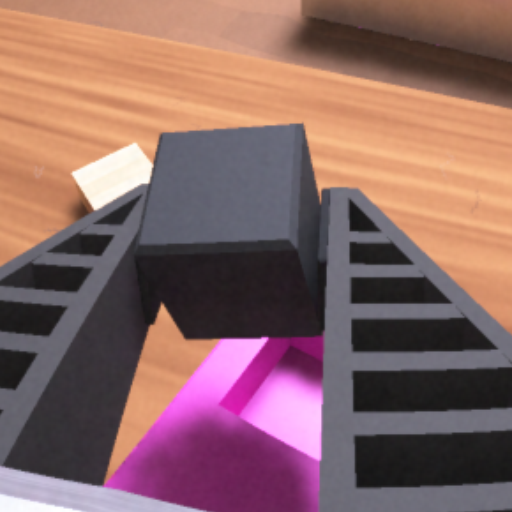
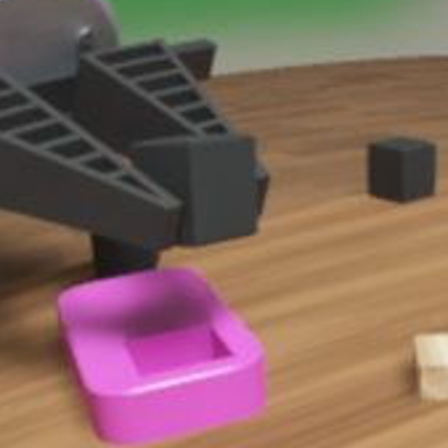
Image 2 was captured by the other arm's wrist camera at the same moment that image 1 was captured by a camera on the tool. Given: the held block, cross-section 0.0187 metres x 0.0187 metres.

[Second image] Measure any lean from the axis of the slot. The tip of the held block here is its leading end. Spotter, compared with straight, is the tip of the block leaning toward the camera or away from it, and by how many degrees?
Toward the camera, 8°

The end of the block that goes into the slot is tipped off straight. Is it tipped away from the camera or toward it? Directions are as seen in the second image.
toward

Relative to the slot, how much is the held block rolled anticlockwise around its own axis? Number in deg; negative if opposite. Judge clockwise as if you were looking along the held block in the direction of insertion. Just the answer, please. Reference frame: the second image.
29

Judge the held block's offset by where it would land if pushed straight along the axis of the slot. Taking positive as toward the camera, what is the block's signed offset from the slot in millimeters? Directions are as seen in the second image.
-1.5 mm

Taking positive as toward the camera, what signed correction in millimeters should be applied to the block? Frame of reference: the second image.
+1.5 mm

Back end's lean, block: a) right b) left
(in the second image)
a

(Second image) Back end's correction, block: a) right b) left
b

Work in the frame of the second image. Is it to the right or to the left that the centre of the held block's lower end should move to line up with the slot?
left
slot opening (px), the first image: (307, 386)
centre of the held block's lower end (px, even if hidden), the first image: (258, 282)
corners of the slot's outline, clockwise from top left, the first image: (287, 313), (395, 365), (331, 467), (218, 404)
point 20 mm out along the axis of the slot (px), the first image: (303, 321)
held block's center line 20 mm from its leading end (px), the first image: (224, 194)
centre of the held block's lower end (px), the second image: (197, 239)
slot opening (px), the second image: (177, 348)
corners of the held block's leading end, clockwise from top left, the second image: (141, 244), (199, 231), (253, 235), (195, 248)
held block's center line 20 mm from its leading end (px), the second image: (192, 148)
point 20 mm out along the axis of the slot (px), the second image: (167, 265)
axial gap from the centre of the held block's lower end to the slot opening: 24.6 mm
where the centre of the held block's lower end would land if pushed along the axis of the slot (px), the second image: (207, 342)
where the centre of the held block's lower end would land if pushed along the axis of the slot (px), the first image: (270, 366)

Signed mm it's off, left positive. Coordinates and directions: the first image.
5.7 mm

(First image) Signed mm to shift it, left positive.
-5.7 mm
